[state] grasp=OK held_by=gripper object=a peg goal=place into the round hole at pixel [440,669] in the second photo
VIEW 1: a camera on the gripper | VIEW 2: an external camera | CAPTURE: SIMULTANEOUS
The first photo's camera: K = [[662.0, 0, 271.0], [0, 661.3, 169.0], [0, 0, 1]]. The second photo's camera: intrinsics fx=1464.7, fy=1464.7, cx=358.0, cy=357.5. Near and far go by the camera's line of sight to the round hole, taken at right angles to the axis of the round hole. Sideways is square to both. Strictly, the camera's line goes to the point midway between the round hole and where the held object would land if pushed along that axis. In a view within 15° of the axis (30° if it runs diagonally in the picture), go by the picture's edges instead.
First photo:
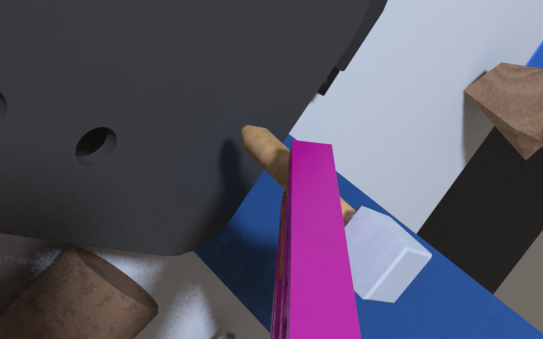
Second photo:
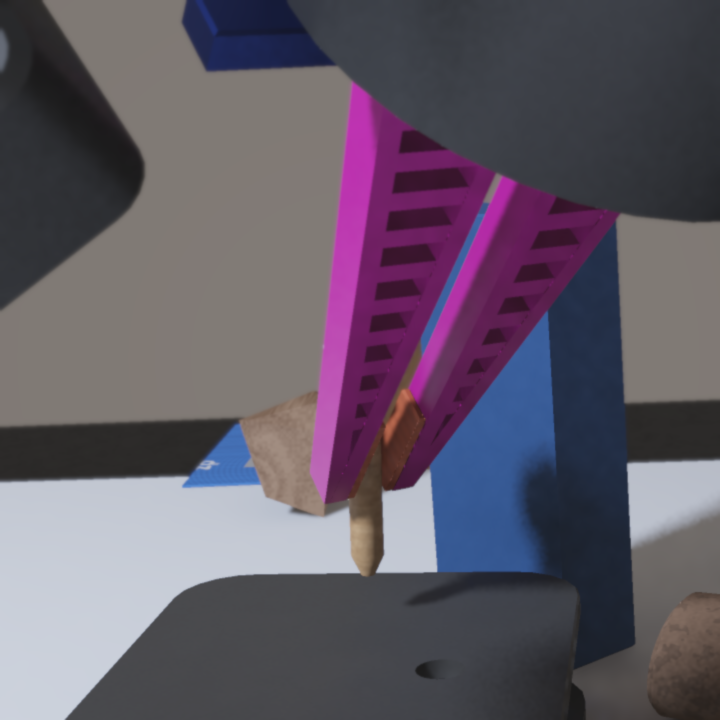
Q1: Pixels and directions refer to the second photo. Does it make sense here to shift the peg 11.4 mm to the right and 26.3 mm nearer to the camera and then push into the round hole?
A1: Not yet. Swing the peg's back end 2° to the left and 2° further from the camera, pivoting on its leading end. Then make that move, and guide it straight in.
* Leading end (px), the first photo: (246, 130)
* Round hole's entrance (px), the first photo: (96, 146)
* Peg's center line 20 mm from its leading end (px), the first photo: (307, 189)
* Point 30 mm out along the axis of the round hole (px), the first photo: (188, 244)
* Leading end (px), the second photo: (368, 573)
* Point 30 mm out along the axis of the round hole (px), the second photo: (428, 496)
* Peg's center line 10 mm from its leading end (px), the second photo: (366, 522)
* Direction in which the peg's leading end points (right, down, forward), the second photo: [0.03, 0.98, 0.22]
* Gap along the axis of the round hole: 8.7 mm
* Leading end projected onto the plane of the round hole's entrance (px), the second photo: (371, 618)
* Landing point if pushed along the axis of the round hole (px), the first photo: (220, 109)

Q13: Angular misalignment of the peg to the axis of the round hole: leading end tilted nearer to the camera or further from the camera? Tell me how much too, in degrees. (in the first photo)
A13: 1° further

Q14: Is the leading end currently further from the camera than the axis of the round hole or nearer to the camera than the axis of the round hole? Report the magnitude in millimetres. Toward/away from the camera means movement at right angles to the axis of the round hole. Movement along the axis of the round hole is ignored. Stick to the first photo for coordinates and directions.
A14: 18.4 mm further

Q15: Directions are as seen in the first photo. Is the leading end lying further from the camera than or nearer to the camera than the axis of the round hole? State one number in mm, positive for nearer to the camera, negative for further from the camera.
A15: -18.4
